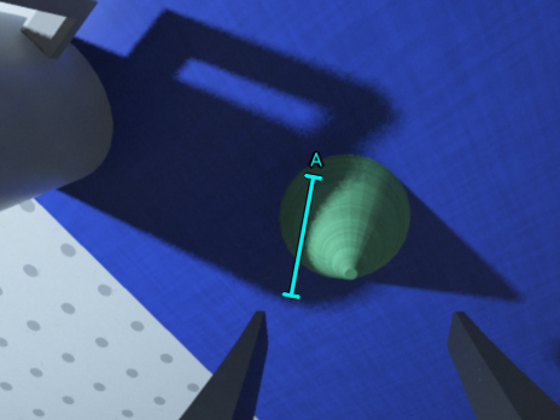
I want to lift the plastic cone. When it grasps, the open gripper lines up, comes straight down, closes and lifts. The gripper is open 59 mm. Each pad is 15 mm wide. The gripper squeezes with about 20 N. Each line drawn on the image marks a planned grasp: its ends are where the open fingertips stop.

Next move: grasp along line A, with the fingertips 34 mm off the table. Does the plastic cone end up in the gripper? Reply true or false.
false
